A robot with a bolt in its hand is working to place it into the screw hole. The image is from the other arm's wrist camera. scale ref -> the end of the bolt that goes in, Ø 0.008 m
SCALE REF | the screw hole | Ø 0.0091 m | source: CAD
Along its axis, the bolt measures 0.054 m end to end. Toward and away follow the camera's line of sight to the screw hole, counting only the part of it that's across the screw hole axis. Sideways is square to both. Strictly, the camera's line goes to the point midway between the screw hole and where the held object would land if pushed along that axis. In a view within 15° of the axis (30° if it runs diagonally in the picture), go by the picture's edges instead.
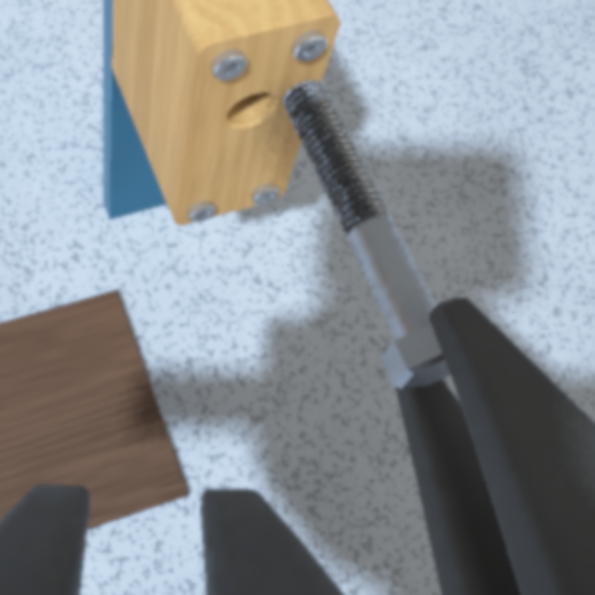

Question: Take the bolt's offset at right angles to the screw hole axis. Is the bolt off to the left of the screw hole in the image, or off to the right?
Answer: It's off to the right.

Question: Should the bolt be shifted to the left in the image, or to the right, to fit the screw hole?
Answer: It should be shifted to the left.

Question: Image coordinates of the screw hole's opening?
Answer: (251, 111)

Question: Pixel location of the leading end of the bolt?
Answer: (302, 93)

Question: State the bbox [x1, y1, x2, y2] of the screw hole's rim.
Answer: [228, 94, 274, 126]

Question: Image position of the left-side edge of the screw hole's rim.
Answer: (229, 122)

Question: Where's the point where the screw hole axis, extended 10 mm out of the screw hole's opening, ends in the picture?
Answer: (273, 154)

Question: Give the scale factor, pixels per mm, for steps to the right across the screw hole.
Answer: 5.5

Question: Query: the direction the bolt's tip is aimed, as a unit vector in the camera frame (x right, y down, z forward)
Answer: [-0.30, -0.82, 0.48]

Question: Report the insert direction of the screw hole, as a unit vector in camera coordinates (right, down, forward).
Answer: [-0.32, -0.82, 0.48]

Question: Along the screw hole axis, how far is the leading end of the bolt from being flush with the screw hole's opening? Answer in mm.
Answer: 2.0 mm

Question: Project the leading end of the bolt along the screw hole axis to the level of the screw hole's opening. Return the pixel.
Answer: (297, 84)

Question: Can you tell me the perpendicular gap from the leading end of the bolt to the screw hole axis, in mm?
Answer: 9.5
